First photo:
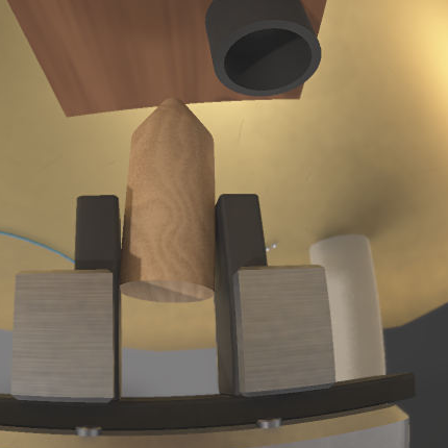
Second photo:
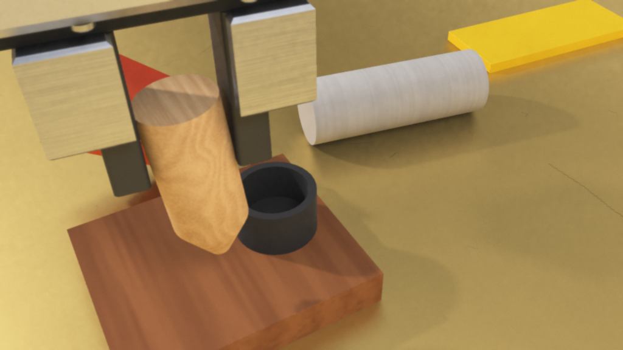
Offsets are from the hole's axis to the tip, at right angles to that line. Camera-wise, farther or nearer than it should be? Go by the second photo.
Nearer
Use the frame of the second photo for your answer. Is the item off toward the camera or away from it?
toward
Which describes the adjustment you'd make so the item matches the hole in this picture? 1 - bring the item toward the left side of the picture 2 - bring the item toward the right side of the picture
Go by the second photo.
2
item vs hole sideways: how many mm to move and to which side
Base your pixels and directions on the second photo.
19 mm, right
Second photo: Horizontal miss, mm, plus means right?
-19 mm
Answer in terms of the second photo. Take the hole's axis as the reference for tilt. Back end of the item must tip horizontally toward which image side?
Right
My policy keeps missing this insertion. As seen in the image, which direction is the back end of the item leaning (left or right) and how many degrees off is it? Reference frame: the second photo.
Left, 5 degrees
